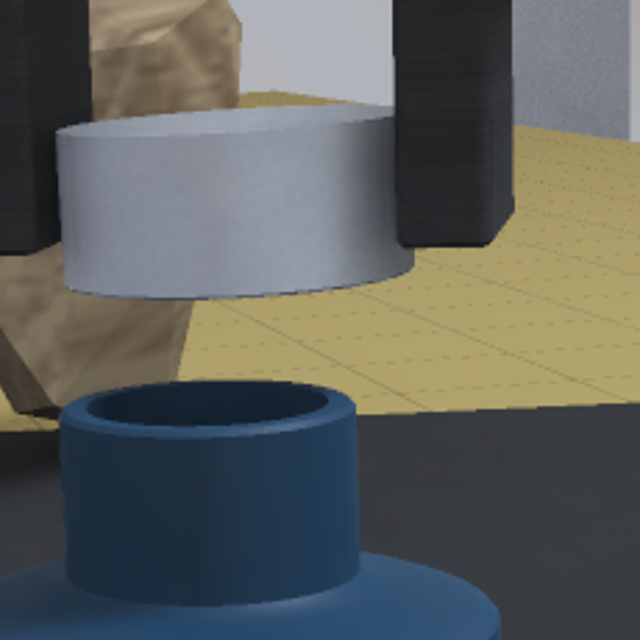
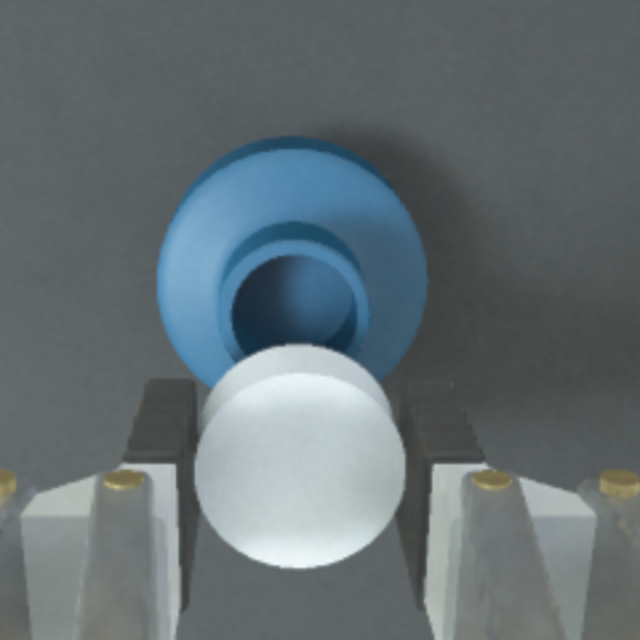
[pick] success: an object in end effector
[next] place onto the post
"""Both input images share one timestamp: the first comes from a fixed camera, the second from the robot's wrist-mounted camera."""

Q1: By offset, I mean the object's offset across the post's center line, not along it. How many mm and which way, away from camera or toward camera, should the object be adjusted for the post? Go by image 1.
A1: 17 mm toward the camera.
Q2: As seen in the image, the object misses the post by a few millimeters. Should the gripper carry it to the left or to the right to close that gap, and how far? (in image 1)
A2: To the left, 3 mm
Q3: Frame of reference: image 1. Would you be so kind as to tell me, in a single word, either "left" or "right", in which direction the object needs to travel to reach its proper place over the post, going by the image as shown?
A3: left
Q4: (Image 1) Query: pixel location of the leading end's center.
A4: x=237, y=275
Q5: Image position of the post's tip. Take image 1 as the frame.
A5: x=206, y=403
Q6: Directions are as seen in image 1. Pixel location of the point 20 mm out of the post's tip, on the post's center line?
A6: x=197, y=163
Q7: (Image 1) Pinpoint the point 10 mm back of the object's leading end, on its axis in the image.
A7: x=232, y=163
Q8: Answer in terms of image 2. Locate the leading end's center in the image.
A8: x=296, y=438
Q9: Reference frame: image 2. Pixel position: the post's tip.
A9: x=294, y=317
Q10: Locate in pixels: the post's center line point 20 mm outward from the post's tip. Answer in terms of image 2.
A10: x=297, y=356
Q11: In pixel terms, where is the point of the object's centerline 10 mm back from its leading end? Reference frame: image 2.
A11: x=299, y=463
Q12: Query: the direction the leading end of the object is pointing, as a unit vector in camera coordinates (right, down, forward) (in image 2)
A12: [-0.01, -0.39, 0.92]
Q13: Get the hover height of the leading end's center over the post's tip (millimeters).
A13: 8 mm
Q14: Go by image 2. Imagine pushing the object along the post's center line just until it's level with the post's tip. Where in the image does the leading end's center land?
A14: x=295, y=419
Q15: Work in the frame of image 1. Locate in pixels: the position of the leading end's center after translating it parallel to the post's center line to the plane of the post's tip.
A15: x=240, y=368
